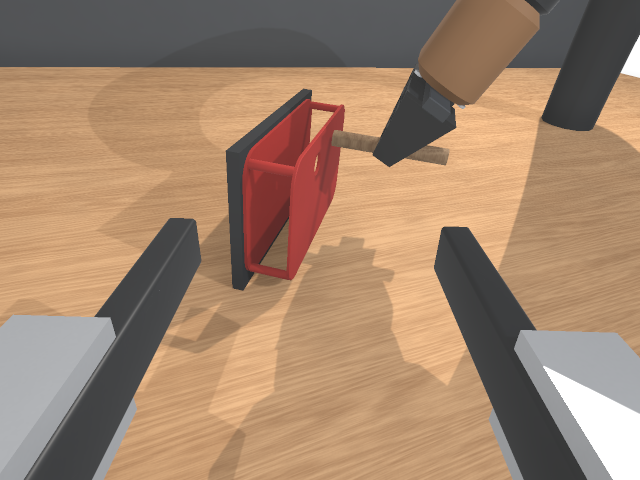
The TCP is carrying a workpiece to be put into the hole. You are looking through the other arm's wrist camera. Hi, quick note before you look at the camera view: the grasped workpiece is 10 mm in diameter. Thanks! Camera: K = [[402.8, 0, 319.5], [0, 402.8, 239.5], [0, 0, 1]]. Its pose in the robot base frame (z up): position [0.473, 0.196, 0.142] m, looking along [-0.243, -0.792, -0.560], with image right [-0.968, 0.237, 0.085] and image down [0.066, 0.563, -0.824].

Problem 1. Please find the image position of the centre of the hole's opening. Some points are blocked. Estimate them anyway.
(317, 163)

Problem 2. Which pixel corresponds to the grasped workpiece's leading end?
(333, 137)

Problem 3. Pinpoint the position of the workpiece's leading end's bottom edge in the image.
(332, 145)

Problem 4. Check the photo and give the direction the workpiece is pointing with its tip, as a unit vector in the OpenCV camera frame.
[-0.97, -0.20, 0.15]

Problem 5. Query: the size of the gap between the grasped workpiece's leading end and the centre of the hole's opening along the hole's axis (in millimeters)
1.5

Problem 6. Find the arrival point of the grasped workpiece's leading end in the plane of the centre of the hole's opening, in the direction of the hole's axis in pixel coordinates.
(331, 137)

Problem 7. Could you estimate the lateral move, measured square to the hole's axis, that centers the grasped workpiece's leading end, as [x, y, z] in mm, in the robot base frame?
[15.3, 28.8, -4.7]

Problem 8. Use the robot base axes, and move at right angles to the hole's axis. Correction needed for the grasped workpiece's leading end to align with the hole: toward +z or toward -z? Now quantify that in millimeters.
4.7 mm -z

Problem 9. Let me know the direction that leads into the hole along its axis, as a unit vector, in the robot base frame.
[0.88, -0.47, 0.00]

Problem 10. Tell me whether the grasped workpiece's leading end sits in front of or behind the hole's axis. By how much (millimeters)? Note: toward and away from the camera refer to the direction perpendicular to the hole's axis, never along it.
Unclear from this view: somewhere between 19.0 mm behind and 32.0 mm behind. I'd look again from closer, or from another side.
